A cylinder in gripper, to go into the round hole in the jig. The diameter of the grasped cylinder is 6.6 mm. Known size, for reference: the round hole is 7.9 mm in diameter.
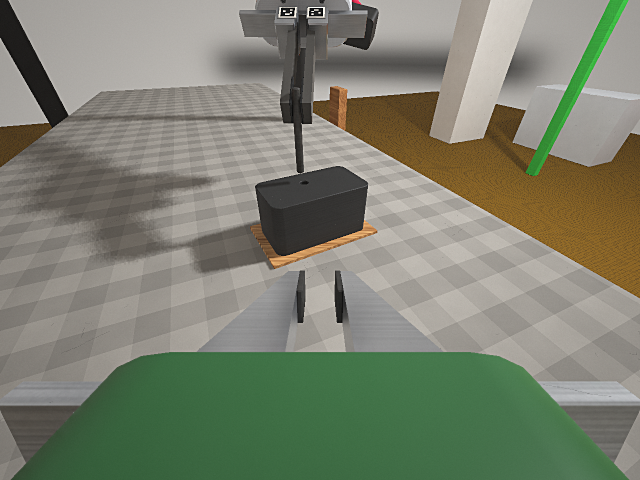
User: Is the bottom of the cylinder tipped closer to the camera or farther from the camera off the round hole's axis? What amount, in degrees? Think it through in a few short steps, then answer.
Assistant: If it were straight, the cylinder would be seen about 67° from end-on
It's seen about 64° from end-on
Its top leans 67 - 64 = 3° closer to the camera, so its bottom points farther from the camera
So: Farther, 3°
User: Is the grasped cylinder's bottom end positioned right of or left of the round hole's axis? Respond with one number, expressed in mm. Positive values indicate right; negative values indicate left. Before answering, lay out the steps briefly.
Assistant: Bottom at (300, 171), round hole at (304, 182)
Gap along the axis ≈ 9.3 mm
Pushed straight in, it lands at (300, 181)
Its miss has a component of 3.2 px left
Scale that way ≈ 1.08 px/mm
Offset = 3.2 / 1.08 = 3.0 mm
So: -3.0
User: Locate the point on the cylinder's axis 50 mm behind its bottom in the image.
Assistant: (297, 113)
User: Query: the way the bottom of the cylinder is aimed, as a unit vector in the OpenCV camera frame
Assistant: [0.01, 0.77, 0.64]
